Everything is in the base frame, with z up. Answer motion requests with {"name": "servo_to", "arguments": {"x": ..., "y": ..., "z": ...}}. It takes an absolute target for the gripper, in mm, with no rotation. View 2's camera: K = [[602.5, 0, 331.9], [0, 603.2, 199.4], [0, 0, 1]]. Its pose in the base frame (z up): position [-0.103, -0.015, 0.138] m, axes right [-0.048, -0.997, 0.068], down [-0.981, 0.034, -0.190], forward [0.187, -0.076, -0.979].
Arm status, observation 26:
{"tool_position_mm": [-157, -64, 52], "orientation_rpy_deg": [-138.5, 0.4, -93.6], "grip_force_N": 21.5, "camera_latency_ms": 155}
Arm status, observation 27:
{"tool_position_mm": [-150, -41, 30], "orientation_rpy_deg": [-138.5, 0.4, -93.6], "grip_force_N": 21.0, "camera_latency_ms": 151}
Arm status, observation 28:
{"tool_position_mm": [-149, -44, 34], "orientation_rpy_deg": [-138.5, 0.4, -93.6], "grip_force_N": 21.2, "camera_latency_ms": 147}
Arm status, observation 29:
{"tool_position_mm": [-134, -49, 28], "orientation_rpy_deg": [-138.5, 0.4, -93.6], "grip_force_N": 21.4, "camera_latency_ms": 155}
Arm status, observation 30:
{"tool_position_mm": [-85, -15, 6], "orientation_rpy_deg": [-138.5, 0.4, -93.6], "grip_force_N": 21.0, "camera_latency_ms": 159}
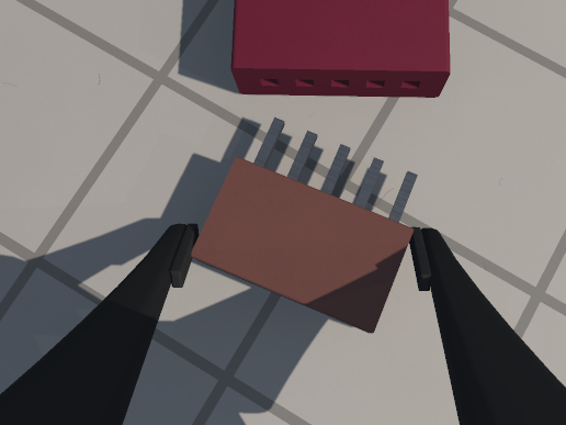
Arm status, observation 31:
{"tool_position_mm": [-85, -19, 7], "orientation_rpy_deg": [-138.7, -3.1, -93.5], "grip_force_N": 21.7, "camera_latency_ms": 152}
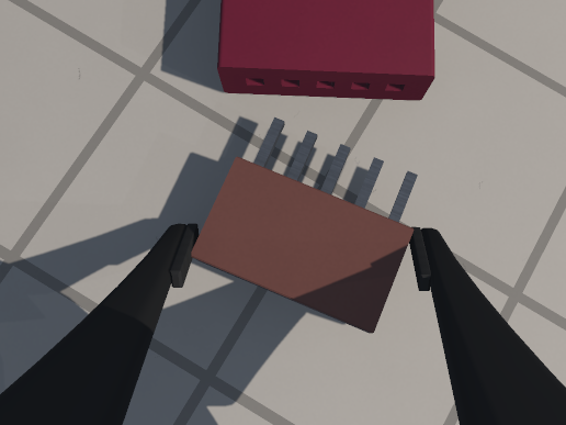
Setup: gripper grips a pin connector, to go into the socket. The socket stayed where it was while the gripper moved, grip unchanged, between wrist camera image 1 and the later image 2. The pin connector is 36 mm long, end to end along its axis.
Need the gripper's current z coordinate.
7 mm

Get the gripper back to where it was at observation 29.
{"name": "servo_to", "arguments": {"x": -134, "y": -49, "z": 28}}

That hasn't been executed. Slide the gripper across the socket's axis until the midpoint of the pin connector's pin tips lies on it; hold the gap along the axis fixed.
{"name": "servo_to", "arguments": {"x": -85, "y": -14, "z": 7}}
